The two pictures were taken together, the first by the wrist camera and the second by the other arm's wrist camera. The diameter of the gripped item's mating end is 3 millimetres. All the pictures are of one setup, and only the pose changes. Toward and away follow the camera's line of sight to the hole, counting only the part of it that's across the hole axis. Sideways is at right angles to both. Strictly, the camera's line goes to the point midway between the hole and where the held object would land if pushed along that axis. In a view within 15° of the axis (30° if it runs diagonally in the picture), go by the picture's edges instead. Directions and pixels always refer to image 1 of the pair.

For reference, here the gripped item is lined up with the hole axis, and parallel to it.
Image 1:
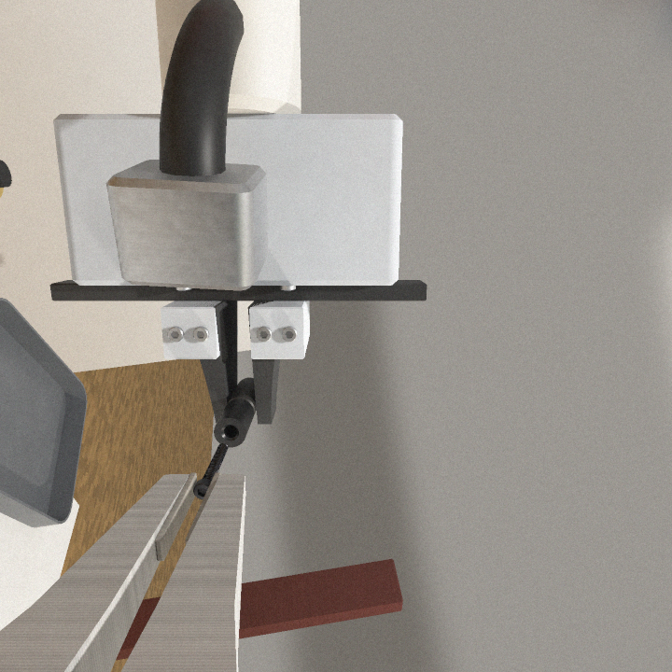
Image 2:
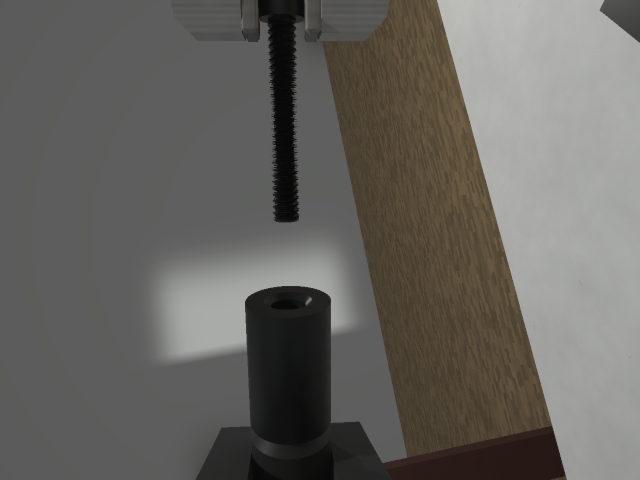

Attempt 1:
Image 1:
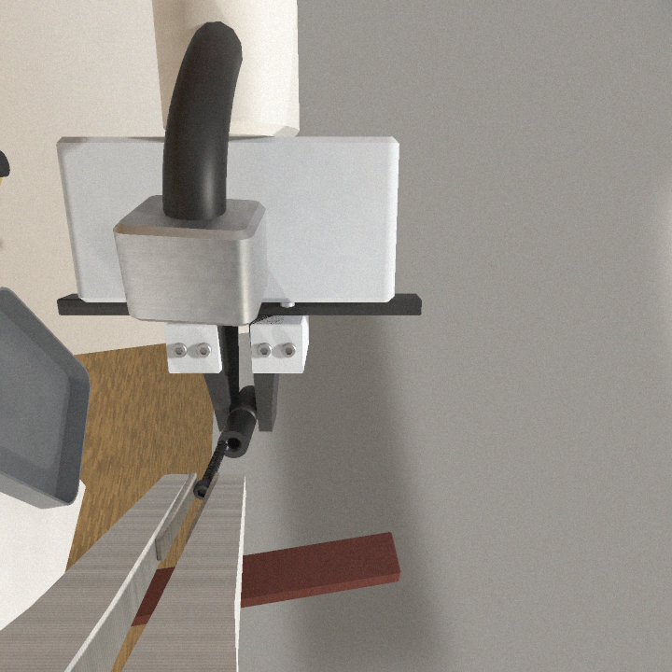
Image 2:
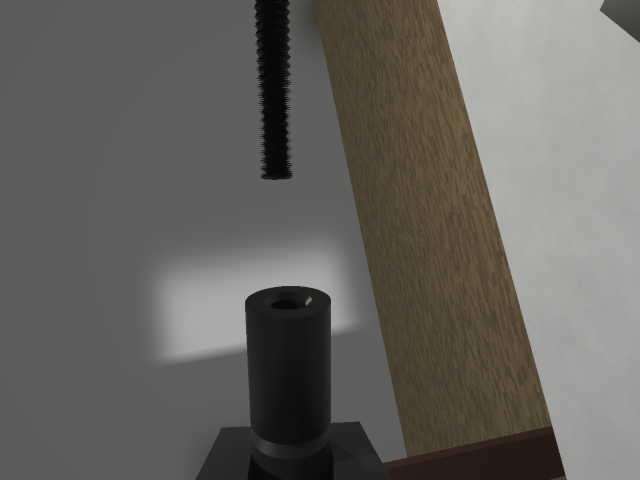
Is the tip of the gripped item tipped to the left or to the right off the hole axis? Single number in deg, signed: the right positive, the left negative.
0
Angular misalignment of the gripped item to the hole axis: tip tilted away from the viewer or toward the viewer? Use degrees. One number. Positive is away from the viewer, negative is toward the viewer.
0
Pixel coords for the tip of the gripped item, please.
[223, 444]
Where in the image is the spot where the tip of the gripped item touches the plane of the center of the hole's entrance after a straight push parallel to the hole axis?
[233, 419]

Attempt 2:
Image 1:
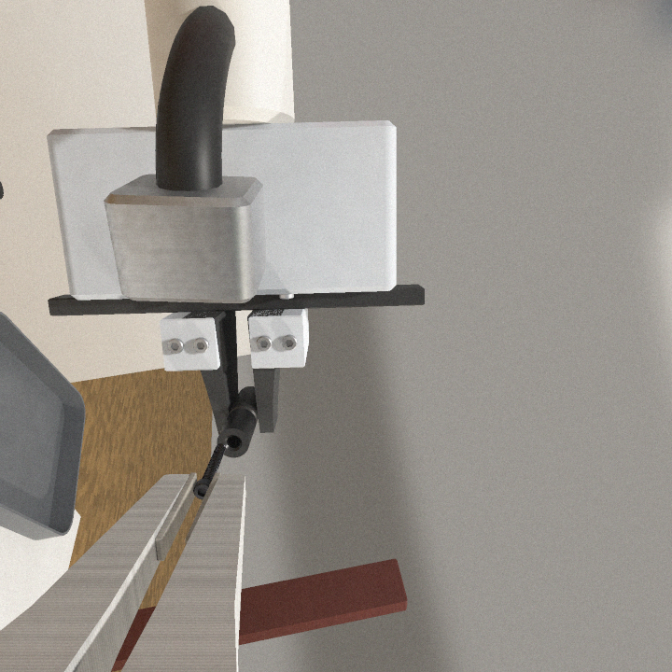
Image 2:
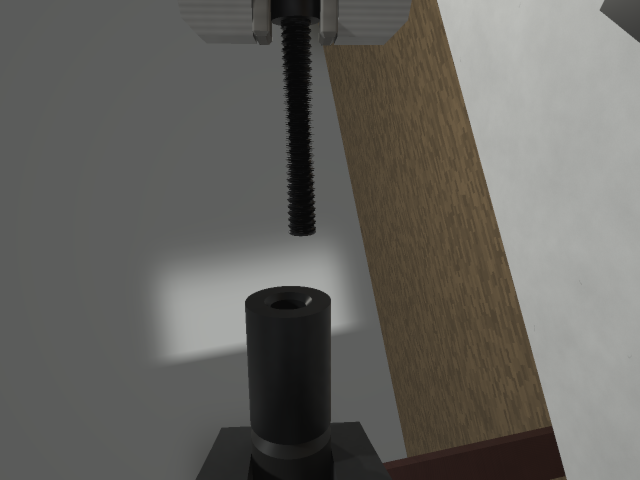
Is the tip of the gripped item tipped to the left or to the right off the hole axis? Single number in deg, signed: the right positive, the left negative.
-1
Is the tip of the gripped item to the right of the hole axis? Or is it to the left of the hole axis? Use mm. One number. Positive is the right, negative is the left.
-3
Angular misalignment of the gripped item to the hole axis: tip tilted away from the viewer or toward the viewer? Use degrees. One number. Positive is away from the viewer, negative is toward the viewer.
0
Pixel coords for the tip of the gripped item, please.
[220, 447]
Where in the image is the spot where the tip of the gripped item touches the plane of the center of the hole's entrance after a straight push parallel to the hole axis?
[226, 434]
